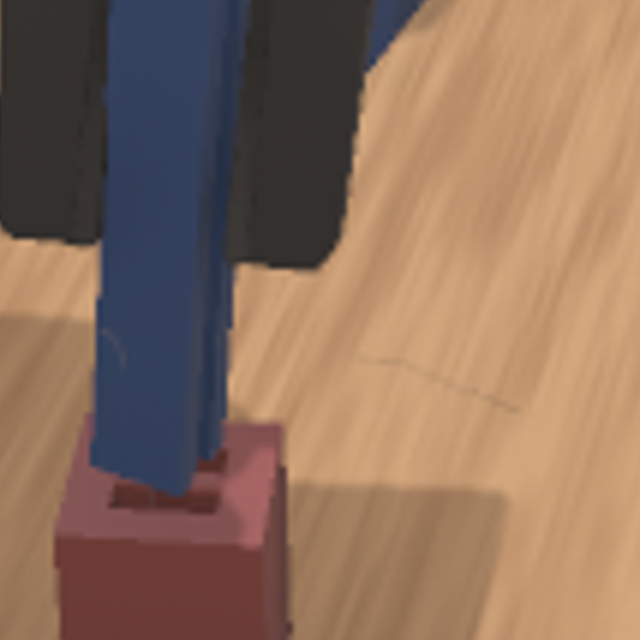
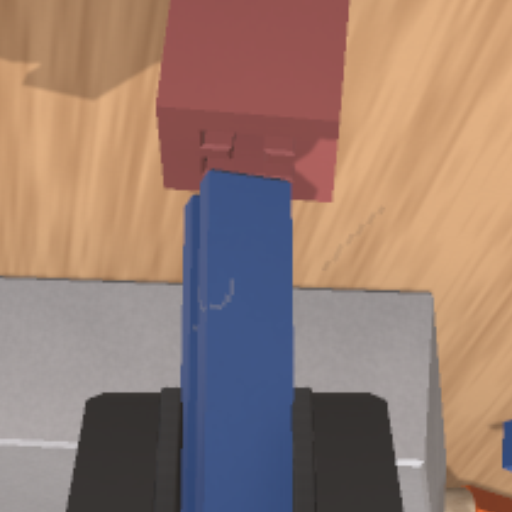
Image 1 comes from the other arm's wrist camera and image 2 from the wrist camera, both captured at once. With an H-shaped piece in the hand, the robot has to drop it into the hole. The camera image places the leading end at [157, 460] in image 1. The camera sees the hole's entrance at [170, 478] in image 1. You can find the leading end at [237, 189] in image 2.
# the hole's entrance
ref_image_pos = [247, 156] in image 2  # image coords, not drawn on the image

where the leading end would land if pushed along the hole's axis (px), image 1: [158, 488]
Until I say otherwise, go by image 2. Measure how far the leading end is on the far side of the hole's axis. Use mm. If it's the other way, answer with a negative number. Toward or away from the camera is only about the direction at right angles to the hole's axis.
1
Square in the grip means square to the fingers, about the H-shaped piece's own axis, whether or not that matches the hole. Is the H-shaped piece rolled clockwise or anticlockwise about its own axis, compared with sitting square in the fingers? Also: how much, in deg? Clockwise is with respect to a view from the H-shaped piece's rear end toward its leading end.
clockwise, 18.2°
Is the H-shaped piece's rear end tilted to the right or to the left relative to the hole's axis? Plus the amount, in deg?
right, 5.4°
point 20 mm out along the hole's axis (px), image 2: [223, 382]
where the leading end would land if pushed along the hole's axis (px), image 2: [240, 163]
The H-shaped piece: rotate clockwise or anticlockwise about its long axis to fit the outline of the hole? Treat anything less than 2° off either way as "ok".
anticlockwise
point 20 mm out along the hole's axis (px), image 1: [156, 244]
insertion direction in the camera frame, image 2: [0.09, -0.89, 0.45]
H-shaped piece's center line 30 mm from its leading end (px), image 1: [176, 100]
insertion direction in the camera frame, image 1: [0.09, 0.86, 0.50]
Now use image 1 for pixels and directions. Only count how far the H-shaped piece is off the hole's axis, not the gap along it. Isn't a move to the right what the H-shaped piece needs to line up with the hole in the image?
Yes
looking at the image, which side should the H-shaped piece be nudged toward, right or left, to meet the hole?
right
